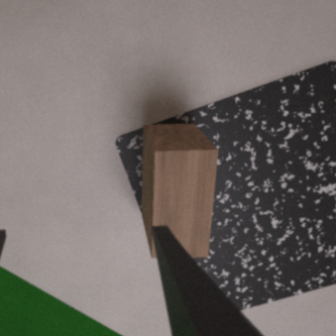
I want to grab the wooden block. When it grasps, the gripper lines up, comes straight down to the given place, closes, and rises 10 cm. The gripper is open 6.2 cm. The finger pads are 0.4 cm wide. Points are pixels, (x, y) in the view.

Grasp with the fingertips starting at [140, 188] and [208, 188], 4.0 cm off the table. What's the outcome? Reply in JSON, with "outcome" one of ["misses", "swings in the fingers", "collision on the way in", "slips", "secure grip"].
{"outcome": "secure grip"}
